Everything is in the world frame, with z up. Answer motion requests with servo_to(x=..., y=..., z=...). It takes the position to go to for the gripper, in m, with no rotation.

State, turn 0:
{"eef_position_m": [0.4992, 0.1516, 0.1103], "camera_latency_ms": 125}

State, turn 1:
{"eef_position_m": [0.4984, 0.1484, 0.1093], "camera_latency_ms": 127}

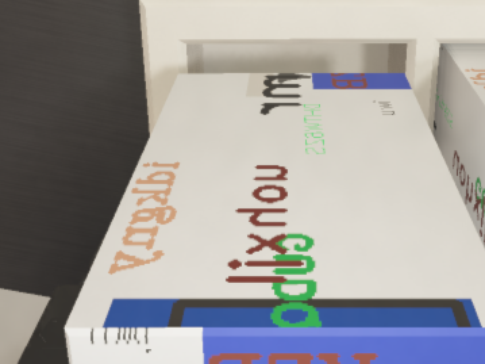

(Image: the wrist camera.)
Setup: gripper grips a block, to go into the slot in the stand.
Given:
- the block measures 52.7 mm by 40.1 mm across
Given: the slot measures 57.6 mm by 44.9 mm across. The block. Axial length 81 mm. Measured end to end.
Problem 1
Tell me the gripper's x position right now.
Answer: 0.4984 m
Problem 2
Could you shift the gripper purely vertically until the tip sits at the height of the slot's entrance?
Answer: servo_to(x=0.4984, y=0.1484, z=0.0934)
